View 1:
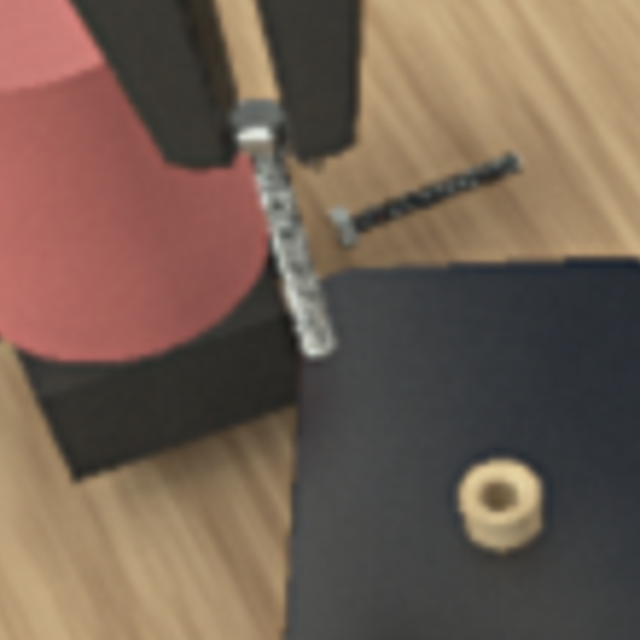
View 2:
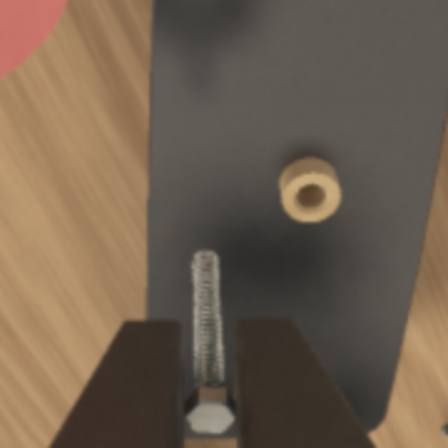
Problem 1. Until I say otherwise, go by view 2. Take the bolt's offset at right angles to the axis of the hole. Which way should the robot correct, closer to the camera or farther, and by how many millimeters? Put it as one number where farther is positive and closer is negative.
+5.7 mm

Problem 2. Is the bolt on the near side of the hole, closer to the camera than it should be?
Yes

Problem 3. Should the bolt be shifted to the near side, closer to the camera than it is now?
No

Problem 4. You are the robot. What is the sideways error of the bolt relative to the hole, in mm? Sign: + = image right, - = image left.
-14.6 mm

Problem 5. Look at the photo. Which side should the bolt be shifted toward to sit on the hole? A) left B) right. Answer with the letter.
B
